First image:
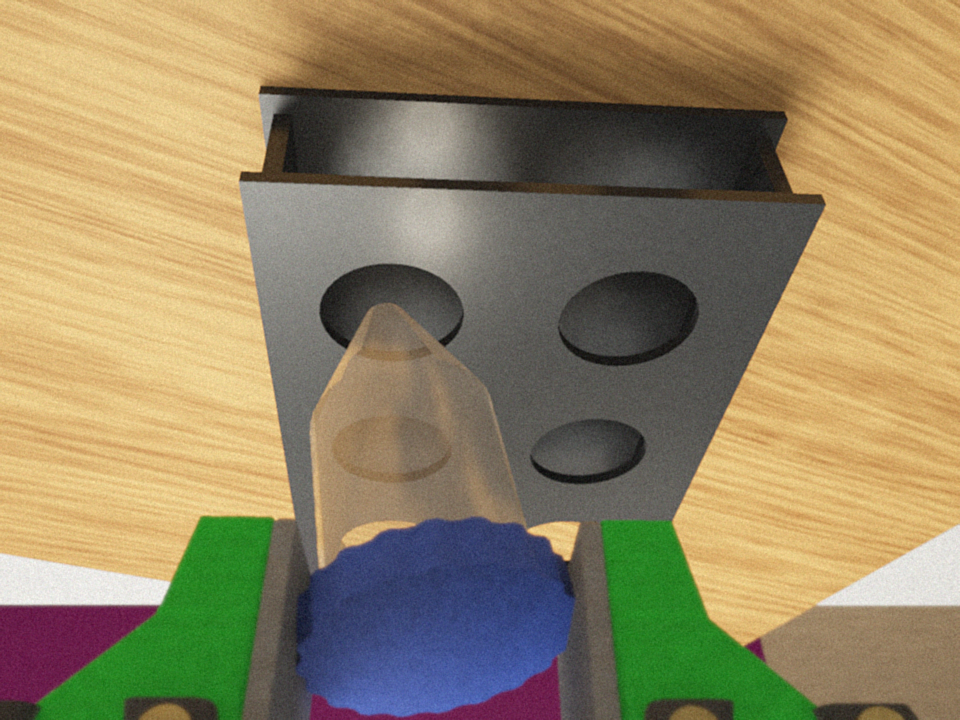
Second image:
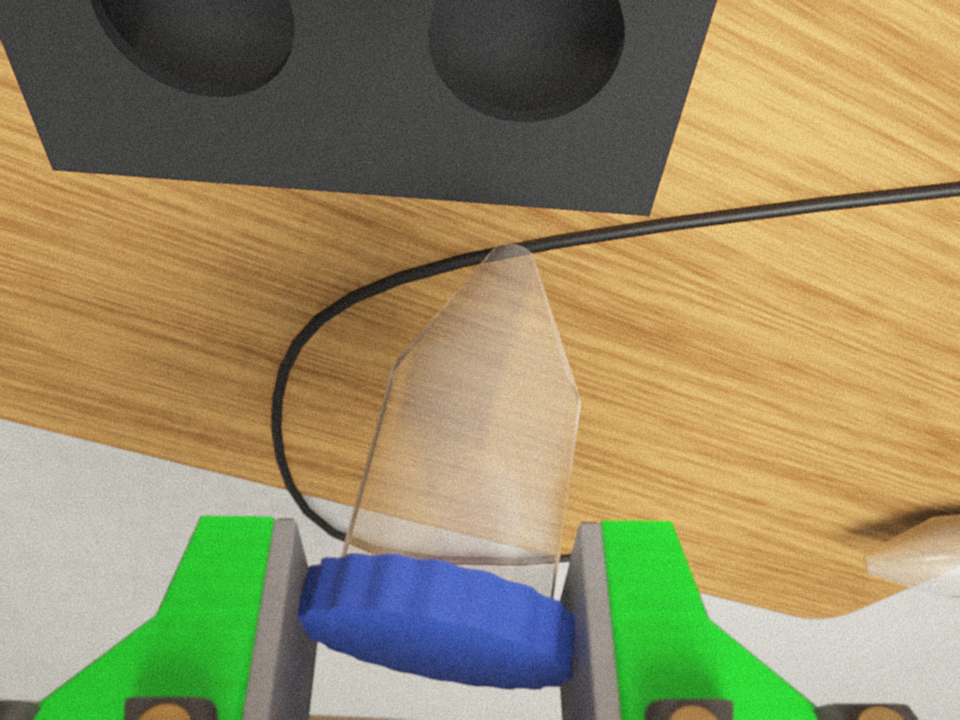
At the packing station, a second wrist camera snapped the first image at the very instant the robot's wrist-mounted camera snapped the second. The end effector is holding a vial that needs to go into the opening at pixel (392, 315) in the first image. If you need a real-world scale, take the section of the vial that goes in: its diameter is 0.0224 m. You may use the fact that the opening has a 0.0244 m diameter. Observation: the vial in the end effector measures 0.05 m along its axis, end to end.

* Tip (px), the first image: (385, 318)
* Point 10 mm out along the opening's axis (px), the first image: (390, 360)
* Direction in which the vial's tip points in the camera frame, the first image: [-0.19, -0.67, 0.72]
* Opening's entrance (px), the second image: (526, 41)
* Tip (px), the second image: (512, 257)
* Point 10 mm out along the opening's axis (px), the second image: (526, 90)
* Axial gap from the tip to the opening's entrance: 18.5 mm
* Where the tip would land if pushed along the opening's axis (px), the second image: (513, 163)
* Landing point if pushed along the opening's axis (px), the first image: (389, 229)
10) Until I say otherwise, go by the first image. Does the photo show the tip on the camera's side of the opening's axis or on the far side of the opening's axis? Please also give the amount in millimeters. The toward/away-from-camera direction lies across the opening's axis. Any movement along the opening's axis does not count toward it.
Camera's side, 19.2 mm
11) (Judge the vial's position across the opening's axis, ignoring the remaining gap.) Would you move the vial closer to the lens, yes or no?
No
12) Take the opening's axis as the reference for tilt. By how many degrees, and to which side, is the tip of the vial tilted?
8° to the left
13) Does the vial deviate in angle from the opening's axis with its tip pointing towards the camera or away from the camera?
Away
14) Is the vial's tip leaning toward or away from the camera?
It's leaning away from the camera.
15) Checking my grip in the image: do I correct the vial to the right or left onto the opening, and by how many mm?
Right, 1.0 mm
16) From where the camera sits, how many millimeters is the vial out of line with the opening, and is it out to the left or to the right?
1.0 mm, to the left
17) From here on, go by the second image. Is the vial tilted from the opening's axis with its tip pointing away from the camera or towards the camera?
Towards
